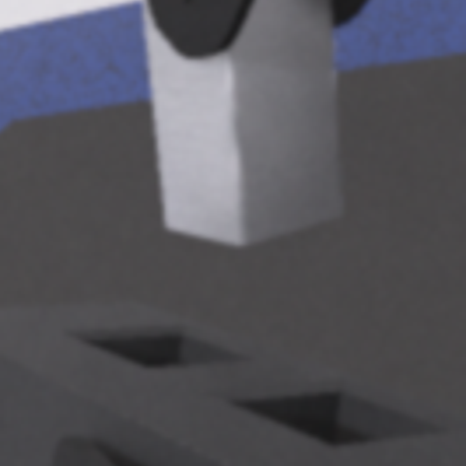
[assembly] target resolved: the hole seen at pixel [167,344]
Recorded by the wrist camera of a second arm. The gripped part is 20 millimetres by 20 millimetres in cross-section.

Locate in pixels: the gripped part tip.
(252, 220)

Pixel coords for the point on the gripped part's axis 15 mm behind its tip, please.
(244, 125)

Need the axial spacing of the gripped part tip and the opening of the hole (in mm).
19

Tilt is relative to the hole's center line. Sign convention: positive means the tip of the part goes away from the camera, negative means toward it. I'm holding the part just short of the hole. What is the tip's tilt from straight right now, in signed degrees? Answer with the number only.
8

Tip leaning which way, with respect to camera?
Away from the camera.

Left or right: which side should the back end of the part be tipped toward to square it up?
Right

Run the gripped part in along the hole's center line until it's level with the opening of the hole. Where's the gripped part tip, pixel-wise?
(240, 339)

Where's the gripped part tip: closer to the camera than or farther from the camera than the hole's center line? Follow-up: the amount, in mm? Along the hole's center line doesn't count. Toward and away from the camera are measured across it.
Can't tell exactly from this view: somewhere between 5 mm farther and 16 mm farther. I'd look again from closer, or from another side.

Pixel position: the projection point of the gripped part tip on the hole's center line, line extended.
(178, 222)
